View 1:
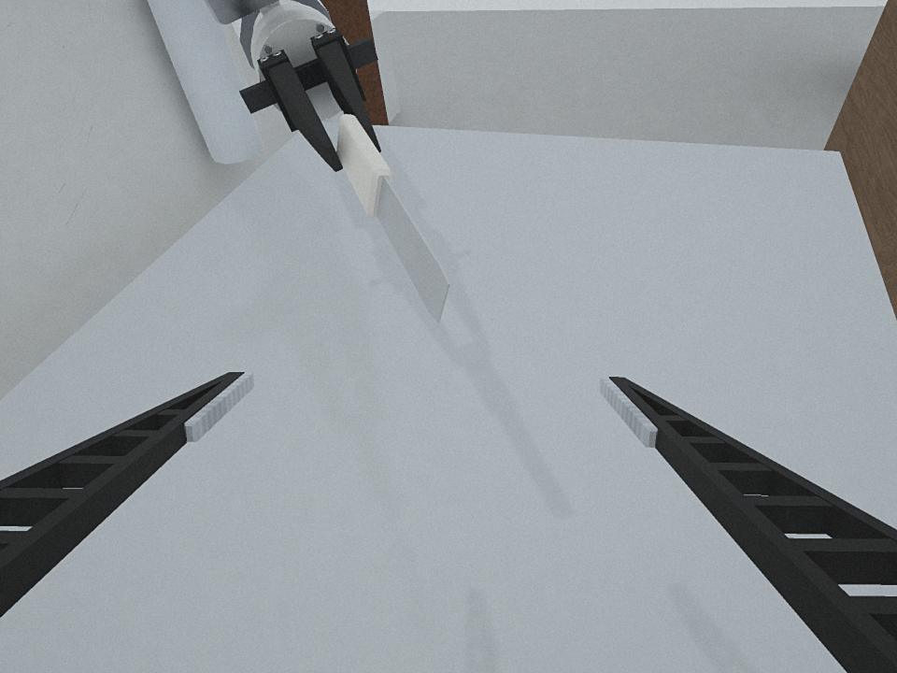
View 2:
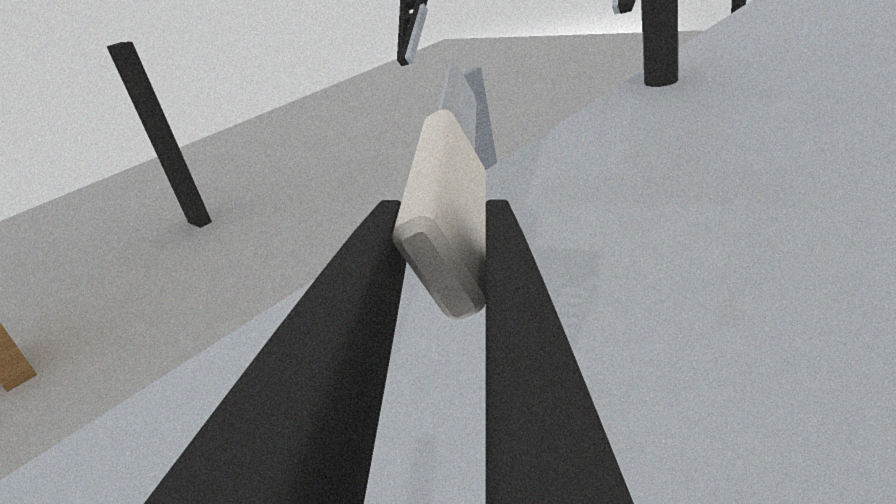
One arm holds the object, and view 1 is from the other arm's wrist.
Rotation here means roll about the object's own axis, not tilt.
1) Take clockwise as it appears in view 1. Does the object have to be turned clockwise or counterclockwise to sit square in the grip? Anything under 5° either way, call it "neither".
Counterclockwise
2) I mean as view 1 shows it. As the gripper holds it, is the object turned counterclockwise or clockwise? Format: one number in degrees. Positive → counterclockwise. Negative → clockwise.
-29
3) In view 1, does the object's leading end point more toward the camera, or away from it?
Toward
